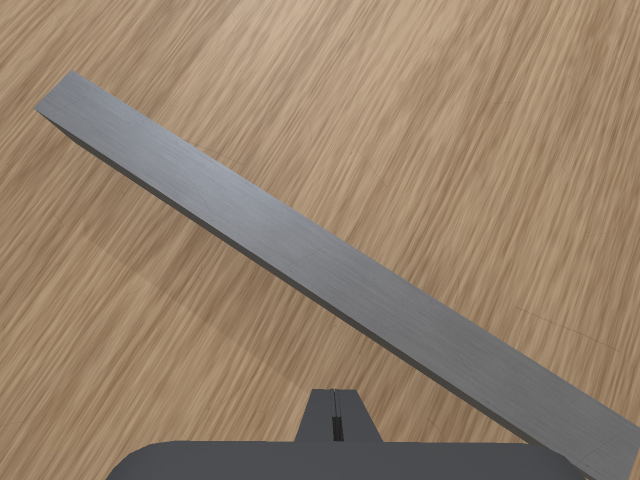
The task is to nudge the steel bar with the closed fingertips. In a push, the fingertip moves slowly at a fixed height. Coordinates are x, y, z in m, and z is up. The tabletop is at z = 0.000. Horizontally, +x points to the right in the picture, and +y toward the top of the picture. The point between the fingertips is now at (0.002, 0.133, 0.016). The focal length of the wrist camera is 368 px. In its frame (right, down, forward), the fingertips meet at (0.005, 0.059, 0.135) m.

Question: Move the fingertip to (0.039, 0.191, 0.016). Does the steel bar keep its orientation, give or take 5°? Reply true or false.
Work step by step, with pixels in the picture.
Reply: The push goes from (333, 401) to (422, 246).
In the picture, it goes mostly up.
The center of mass is at (308, 261).
The push's line passes right of the center of mass.
Pushing up, right of the center of mass, turns it counterclockwise.
Answer: false

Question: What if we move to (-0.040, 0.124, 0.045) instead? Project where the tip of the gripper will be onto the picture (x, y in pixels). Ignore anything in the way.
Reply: (192, 453)

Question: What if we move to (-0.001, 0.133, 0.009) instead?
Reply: (326, 398)

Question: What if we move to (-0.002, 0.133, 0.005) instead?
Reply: (324, 396)
